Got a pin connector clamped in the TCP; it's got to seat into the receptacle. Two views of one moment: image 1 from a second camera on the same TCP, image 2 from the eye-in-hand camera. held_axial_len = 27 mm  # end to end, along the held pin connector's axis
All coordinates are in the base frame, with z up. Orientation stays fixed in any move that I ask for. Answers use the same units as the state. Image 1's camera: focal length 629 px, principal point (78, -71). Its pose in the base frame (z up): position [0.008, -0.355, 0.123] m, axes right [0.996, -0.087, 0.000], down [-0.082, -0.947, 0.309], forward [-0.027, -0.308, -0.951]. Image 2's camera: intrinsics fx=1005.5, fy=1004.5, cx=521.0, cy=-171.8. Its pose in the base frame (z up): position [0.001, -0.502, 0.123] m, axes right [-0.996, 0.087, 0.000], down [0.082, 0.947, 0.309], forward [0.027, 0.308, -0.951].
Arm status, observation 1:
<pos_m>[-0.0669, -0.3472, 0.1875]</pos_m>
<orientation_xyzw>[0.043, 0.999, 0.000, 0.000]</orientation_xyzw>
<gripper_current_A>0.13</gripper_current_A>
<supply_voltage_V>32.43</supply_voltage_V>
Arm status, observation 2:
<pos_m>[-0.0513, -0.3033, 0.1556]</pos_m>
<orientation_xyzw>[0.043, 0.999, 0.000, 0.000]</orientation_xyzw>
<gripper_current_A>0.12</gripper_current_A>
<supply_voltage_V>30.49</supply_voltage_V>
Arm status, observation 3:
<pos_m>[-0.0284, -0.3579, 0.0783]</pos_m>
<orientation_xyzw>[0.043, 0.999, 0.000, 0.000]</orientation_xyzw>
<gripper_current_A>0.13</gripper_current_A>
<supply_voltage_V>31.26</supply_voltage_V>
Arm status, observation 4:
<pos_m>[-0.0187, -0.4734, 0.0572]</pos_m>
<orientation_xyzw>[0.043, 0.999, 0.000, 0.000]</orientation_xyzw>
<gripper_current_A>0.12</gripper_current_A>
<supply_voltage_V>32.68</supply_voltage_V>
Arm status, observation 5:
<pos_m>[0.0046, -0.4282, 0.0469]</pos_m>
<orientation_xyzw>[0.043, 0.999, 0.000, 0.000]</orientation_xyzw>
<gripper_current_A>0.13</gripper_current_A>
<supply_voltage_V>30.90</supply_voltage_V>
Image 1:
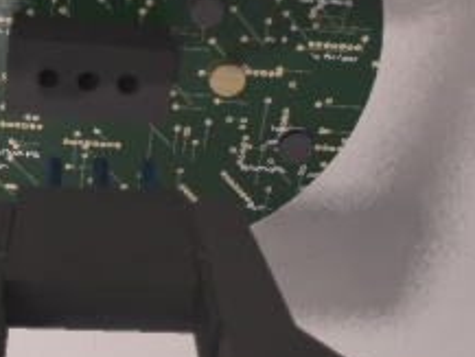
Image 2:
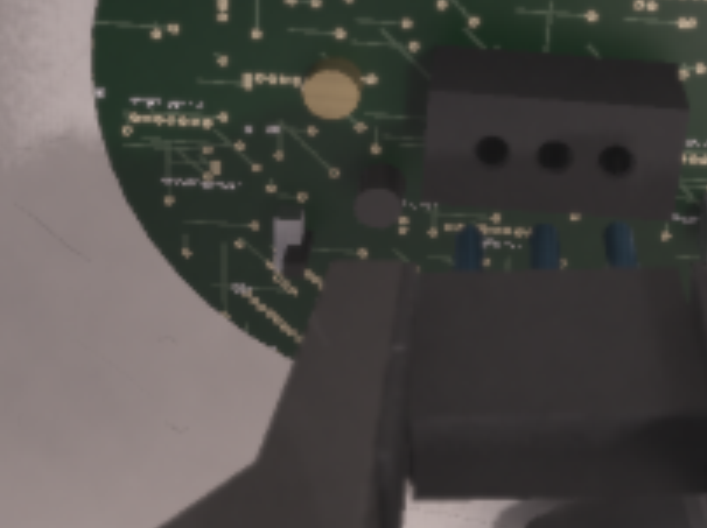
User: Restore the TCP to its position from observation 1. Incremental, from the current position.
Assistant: [-0.0715, 0.0810, 0.1406]
